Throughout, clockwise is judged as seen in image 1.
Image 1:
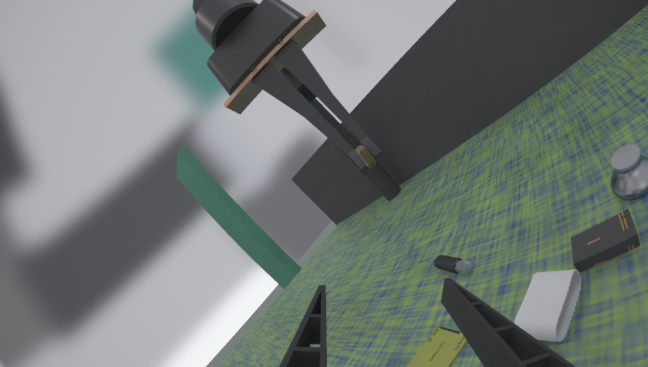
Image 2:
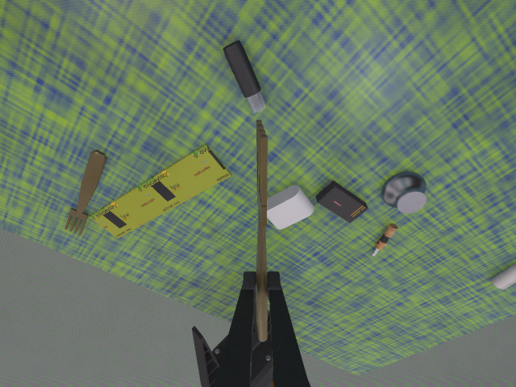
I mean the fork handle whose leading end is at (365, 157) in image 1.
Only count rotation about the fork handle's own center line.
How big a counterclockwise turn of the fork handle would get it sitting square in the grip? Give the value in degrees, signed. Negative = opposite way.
7

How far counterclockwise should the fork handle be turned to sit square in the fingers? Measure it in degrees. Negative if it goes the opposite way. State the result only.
7

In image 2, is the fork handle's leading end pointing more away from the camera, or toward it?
away
